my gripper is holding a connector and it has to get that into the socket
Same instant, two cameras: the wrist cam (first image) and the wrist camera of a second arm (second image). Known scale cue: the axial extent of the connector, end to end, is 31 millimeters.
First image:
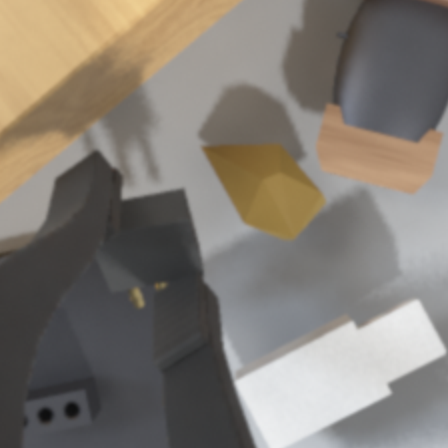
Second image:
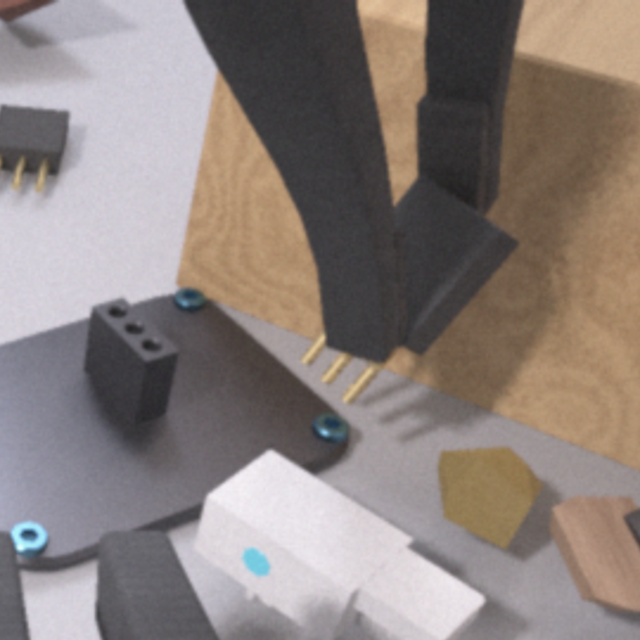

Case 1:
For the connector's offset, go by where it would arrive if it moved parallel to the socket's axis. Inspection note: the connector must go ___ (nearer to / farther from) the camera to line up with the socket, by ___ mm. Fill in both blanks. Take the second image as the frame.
Farther from, 7.7 mm

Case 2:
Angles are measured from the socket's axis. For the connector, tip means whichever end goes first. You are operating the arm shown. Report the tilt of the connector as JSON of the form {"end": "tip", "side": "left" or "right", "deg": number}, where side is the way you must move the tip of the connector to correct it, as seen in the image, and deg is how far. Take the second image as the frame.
{"end": "tip", "side": "right", "deg": 24}

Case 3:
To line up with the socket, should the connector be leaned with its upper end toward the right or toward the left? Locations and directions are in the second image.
Its upper end should be leaned toward the left.

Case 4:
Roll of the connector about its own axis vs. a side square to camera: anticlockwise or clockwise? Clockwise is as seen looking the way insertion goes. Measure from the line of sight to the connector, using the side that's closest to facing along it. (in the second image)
clockwise

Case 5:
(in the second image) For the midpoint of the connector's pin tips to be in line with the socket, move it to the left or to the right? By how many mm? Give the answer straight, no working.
left, 30.9 mm

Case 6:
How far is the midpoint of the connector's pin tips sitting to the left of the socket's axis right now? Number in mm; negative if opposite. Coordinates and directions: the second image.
-30.9

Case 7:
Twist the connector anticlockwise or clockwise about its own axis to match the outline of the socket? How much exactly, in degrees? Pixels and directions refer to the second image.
anticlockwise, 2°

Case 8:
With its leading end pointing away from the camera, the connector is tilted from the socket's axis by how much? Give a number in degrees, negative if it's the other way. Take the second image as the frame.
-23
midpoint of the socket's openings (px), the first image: [45, 415]
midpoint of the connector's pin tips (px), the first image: [166, 298]
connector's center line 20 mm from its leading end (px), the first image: [147, 244]
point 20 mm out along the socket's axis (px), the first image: [23, 441]
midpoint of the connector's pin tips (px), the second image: [325, 381]
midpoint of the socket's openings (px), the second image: [134, 328]
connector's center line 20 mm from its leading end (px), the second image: [416, 270]
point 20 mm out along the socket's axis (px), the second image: [152, 219]
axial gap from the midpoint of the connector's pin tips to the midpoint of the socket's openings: 2.6 mm
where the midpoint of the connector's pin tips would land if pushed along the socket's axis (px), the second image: [320, 394]
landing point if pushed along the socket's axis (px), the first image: [167, 296]

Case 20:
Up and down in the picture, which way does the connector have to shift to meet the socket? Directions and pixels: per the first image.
Down
